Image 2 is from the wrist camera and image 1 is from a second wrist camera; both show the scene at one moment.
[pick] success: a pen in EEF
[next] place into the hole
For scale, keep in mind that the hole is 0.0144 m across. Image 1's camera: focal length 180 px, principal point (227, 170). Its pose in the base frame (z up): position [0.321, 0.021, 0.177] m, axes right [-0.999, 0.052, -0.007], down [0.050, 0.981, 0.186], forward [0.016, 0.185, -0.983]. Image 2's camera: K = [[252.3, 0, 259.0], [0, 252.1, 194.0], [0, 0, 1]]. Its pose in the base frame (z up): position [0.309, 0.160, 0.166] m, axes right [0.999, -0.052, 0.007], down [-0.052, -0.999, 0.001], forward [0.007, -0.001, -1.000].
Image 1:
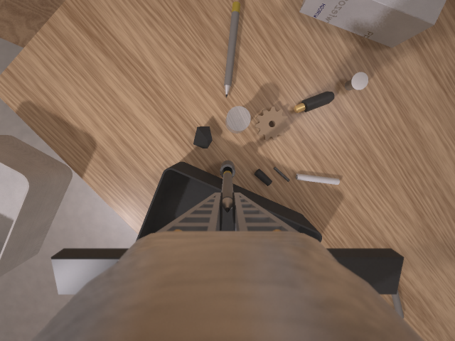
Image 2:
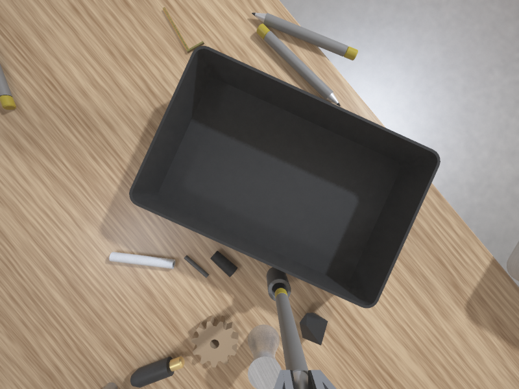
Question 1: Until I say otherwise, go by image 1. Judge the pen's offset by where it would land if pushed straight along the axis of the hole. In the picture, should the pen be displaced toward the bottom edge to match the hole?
No
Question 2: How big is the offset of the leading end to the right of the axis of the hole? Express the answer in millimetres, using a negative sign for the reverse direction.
0
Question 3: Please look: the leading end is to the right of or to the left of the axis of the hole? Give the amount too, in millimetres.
0 mm
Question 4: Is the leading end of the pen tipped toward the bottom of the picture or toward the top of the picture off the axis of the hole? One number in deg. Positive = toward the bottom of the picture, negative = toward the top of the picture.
0
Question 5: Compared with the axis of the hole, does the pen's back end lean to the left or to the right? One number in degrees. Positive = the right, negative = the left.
0
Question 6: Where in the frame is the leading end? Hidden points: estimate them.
(227, 174)
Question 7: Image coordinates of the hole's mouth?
(227, 171)
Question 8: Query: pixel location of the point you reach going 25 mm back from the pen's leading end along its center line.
(227, 178)
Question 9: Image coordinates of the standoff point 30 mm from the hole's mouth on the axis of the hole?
(227, 176)
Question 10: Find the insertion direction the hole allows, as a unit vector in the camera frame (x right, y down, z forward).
[0.01, -0.19, 0.98]
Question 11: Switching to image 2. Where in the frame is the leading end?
(280, 293)
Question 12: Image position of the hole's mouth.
(279, 290)
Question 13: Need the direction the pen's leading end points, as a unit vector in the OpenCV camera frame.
[0.00, 0.00, 1.00]
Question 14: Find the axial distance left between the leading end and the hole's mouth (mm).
11
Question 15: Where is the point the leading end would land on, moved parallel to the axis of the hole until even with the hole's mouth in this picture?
(279, 288)
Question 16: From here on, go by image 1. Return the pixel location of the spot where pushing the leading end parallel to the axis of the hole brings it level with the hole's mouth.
(227, 172)
